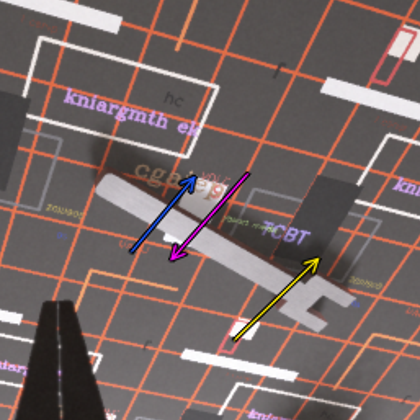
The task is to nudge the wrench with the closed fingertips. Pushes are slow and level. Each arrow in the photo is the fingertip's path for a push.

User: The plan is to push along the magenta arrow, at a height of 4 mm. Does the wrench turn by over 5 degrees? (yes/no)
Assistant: yes
